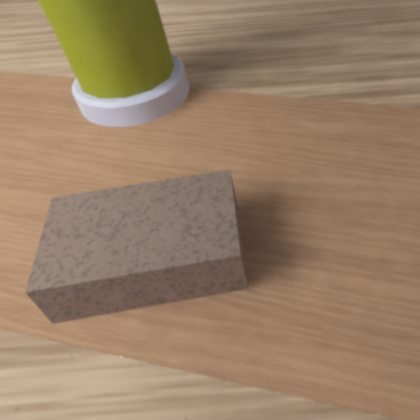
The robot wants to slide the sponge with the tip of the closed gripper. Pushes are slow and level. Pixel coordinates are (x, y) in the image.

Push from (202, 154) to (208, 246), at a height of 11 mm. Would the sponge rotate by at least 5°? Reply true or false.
true
